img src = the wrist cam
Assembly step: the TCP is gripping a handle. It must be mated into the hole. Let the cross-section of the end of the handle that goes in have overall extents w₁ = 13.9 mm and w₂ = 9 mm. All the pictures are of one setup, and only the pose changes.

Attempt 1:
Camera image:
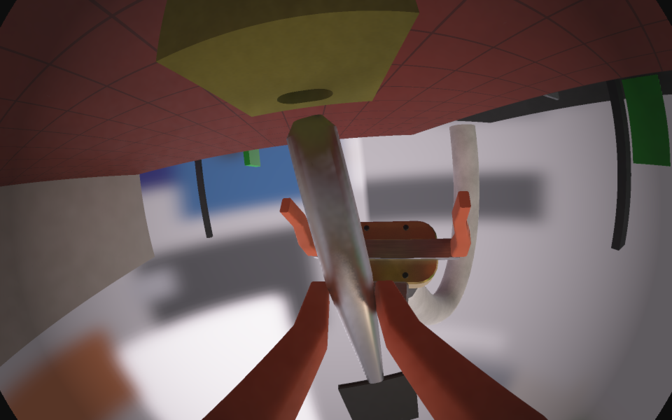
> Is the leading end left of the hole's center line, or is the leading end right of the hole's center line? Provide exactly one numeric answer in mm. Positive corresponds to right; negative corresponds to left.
+0.2
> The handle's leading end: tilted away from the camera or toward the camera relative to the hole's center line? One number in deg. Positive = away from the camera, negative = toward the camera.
+2
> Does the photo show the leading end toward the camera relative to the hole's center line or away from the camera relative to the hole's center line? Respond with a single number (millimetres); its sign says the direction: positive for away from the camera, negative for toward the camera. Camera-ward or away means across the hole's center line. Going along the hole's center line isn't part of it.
+0.4
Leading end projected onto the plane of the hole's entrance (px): [305, 97]
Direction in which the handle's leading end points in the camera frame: [-0.25, -0.96, -0.14]

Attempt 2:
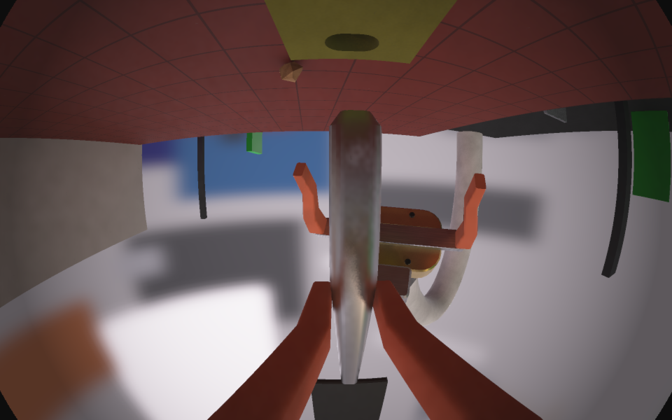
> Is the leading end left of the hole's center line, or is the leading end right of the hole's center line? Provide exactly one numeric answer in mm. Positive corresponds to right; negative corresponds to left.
+0.7
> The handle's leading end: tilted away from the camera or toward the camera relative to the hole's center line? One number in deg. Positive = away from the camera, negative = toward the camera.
0
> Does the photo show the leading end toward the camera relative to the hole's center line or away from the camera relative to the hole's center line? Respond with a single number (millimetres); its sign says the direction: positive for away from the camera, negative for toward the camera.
-0.1
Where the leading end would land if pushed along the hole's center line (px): [354, 42]
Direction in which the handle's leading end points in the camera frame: [0.00, -0.99, -0.17]

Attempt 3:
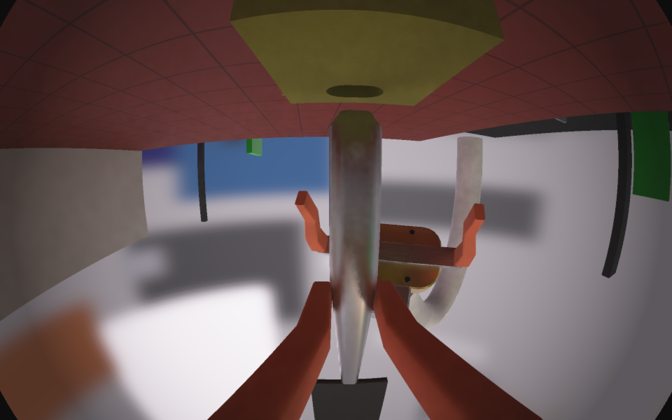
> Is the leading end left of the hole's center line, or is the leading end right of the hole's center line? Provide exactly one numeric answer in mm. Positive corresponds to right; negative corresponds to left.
0.0
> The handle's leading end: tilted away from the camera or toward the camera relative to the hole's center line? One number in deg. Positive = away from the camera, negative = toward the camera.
0
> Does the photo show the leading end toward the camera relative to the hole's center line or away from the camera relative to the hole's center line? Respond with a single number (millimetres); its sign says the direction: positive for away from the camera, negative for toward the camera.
0.0
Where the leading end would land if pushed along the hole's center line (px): [355, 91]
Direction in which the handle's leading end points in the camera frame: [0.00, -0.99, -0.17]

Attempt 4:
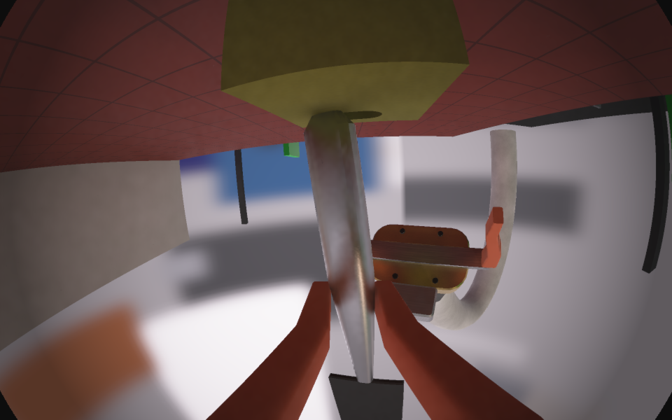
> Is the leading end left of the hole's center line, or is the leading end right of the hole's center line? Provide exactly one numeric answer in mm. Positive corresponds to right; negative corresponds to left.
-7.9
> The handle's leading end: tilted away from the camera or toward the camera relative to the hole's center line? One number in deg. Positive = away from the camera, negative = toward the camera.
0
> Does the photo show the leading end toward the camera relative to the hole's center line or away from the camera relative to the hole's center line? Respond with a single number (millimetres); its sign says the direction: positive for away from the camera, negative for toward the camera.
-6.3
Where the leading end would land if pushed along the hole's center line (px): [326, 112]
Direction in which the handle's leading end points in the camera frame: [-0.15, -0.97, -0.17]

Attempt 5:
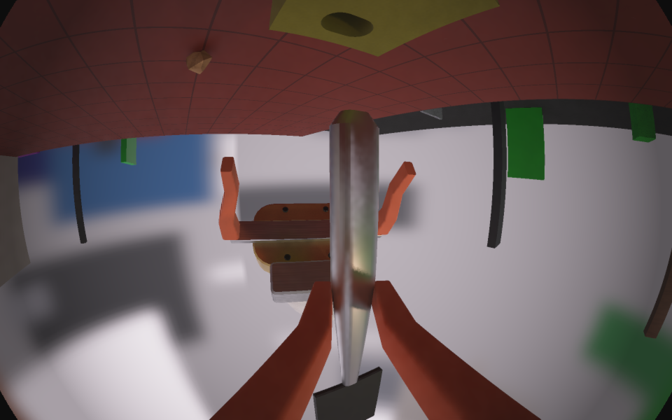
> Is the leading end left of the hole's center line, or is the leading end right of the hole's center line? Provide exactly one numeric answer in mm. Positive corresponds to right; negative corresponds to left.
+1.3
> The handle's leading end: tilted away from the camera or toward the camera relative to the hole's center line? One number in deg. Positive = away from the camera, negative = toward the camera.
0
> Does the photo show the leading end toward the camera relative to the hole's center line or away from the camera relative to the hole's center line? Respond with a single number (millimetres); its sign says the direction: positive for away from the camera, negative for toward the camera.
+3.4
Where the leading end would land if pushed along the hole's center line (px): [352, 31]
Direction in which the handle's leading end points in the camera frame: [0.00, -0.99, -0.16]

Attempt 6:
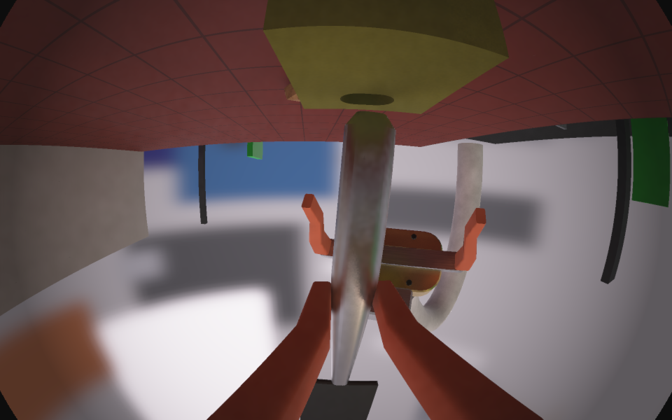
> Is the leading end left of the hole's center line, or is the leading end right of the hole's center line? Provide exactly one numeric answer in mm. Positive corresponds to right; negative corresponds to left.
+1.1
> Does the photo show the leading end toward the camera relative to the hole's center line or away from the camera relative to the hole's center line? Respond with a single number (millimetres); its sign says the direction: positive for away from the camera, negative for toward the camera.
-2.7
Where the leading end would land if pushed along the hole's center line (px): [371, 96]
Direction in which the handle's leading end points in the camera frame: [0.09, -0.98, -0.15]

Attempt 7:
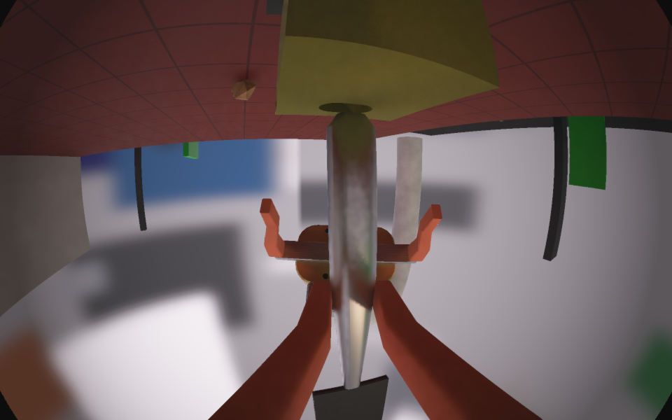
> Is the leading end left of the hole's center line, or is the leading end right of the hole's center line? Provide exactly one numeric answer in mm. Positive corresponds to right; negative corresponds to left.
+1.5
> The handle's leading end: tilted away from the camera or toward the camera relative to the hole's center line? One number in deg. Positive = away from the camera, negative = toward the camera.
+4
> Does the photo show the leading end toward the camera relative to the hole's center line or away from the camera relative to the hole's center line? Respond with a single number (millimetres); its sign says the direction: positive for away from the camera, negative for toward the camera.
-0.6
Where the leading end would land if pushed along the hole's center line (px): [350, 107]
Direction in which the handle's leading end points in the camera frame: [-0.02, -0.99, -0.10]

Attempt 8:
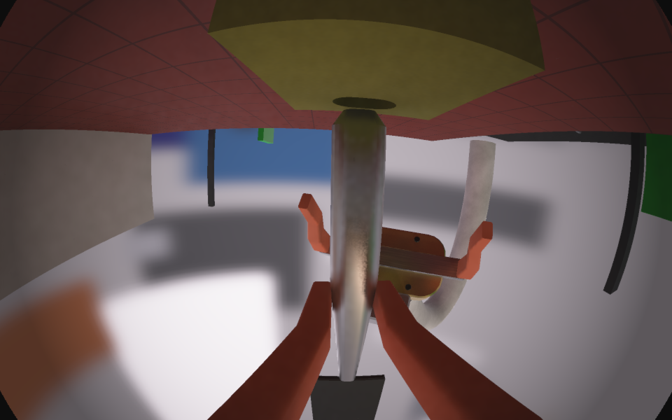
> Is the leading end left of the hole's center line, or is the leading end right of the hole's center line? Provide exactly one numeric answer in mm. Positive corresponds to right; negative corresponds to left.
-1.1
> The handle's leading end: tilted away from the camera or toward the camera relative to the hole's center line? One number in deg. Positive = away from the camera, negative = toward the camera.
-1
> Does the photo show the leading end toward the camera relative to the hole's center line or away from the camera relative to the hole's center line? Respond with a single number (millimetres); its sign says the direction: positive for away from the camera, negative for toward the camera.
+3.6
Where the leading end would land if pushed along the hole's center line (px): [359, 106]
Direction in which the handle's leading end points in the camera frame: [0.02, -0.98, -0.21]
